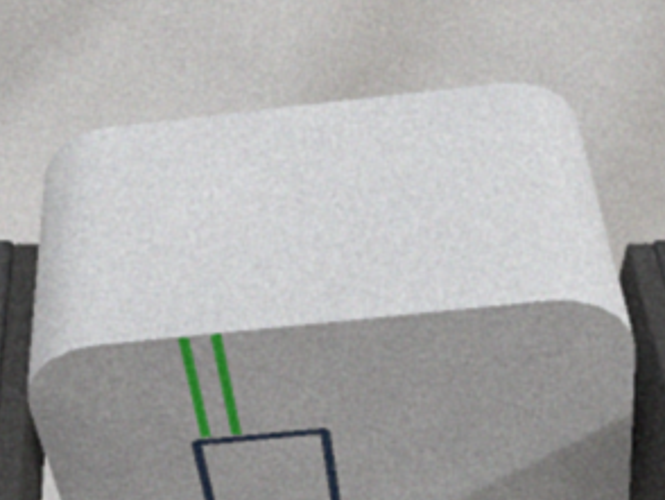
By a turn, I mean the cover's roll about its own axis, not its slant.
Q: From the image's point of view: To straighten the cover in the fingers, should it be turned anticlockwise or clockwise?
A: Clockwise
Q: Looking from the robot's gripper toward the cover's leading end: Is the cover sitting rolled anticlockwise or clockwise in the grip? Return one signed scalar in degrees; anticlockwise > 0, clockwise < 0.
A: 8.7
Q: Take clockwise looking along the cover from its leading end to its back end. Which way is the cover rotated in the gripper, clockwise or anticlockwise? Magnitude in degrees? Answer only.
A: Clockwise, 8.7°
